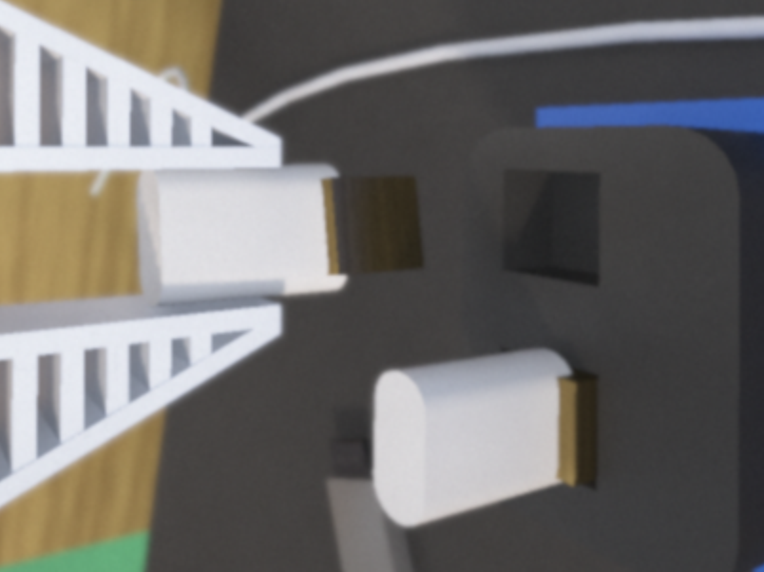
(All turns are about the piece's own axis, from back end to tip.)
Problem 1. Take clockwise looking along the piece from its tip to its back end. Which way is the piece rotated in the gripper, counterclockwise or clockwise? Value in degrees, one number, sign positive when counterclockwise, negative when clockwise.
-8
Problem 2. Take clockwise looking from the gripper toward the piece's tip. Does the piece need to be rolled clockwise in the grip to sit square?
Yes
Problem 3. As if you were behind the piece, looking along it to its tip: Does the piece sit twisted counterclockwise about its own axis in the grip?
Yes
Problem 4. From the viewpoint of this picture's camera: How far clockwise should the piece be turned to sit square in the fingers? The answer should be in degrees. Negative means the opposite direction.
+8
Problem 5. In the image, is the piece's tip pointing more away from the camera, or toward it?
Away
